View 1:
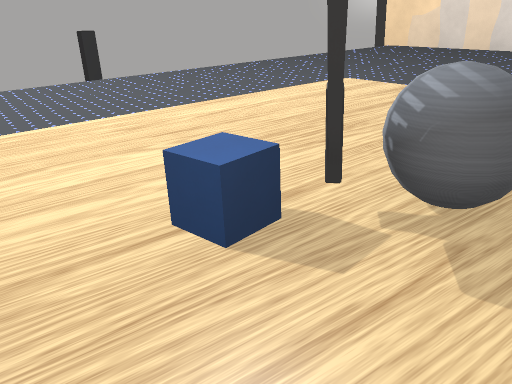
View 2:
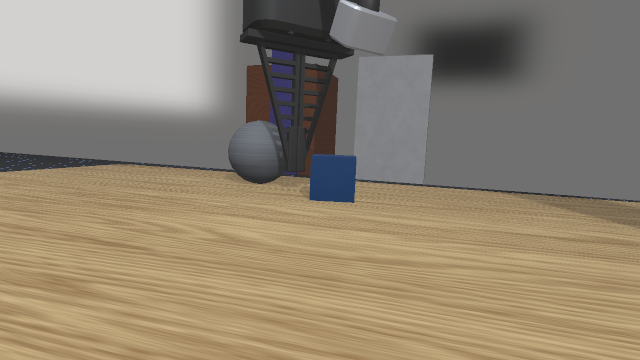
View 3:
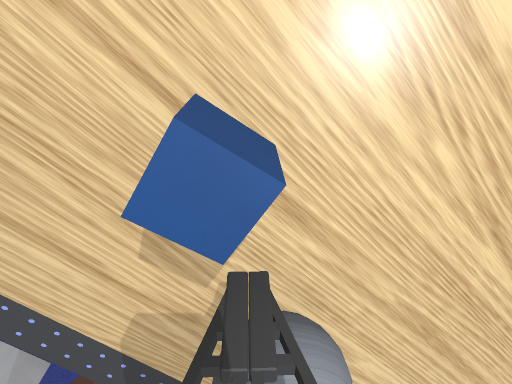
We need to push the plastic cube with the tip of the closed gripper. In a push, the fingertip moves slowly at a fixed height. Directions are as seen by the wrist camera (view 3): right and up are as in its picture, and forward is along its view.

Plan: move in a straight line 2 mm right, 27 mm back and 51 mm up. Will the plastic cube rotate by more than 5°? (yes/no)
yes

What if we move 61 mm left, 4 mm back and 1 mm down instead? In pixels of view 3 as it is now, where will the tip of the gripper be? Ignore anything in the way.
[93, 283]
